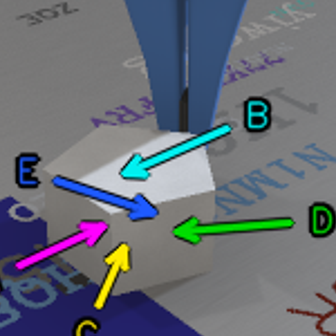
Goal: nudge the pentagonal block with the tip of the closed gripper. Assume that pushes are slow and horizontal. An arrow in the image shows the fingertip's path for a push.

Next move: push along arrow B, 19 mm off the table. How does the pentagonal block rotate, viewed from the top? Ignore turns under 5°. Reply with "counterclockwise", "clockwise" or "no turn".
counterclockwise
